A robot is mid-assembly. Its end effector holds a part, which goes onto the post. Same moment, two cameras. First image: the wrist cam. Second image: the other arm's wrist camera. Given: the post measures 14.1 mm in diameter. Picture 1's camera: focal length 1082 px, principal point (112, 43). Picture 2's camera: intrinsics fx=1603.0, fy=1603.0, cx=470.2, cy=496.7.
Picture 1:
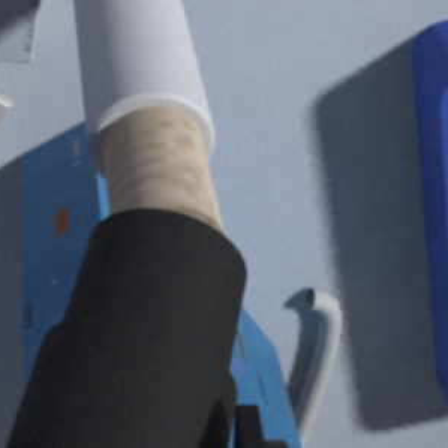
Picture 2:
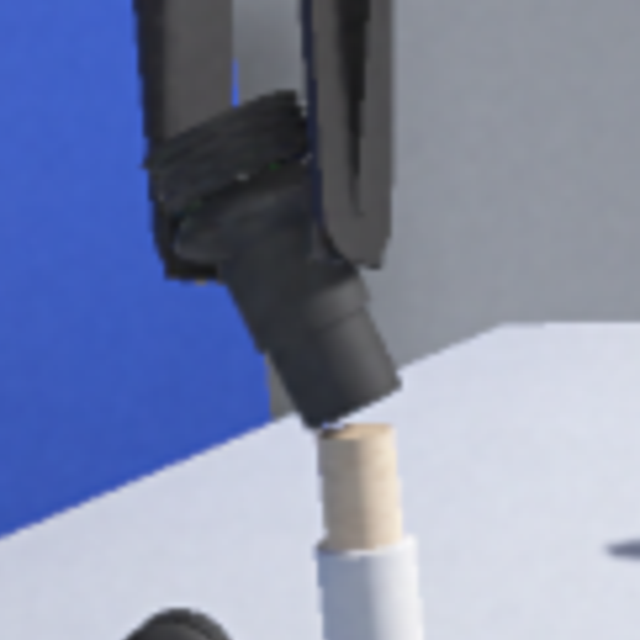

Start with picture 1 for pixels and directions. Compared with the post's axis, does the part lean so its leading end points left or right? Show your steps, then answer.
Leading end at (167, 259)
20 mm back along its center line: (128, 408)
If it were straight, that would be at (190, 395)
The difference has a component of 64.3 px left
At about 9.36 px/mm, that's 64.3 / 9.36 = 6.9 mm
Its rear end leans asin(6.9 / 20) = 20° that way, so its leading end points right
Answer: right
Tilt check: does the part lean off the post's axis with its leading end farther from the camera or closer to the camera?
closer
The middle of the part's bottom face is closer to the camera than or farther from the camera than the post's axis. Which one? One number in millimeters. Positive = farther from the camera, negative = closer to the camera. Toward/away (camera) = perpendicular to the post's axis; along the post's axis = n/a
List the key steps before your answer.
Picture 1: leading end at (167, 259), post at (170, 249)
Picture 2: leading end at (355, 408), post at (354, 430)
Let g be the gap along the axis, d the offset away from picture 1's camera, and s the offset to the right in picture 1
s ≈ -0.5 mm
In picture 1 it looks 1.1 mm out along the axis: 0.71 g + 0.71 d = 1.1
In picture 2 it looks 3.9 mm out along the axis: 0.98 g - 0.16 d - 0.09 s = 3.9
Solving: g = 3.6 mm, d = -2.0 mm
Answer: -2.0
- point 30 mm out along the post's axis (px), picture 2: (338, 261)
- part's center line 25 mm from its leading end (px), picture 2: (293, 281)
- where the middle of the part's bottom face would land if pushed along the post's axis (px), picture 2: (356, 428)
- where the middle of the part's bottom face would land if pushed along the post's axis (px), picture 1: (163, 238)
